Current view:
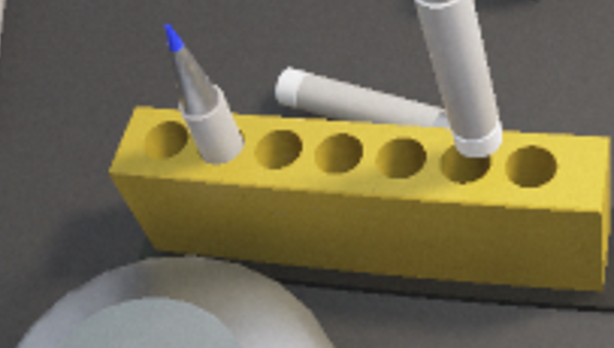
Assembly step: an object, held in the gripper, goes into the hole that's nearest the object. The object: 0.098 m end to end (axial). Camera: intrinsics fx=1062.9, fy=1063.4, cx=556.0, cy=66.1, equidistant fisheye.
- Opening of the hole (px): (465, 162)
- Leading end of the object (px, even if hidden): (479, 139)
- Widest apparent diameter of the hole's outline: 52 px
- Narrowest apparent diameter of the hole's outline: 42 px
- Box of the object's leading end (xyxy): [458, 123, 499, 157]
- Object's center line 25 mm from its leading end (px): (465, 87)
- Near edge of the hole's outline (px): (469, 183)
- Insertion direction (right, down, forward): [0.05, 0.66, 0.75]
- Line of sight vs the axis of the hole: 37°
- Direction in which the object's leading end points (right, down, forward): [0.09, 0.63, 0.77]
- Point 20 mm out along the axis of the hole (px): (457, 120)
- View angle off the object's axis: 36°
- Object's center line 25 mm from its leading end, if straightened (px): (469, 84)
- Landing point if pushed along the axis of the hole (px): (482, 158)
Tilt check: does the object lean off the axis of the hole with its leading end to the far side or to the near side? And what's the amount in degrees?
2° to the far side
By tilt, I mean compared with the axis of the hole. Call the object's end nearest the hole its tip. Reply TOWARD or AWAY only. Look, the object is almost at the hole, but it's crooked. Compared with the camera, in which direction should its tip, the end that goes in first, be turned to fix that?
TOWARD
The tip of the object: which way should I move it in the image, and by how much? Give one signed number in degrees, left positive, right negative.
3°
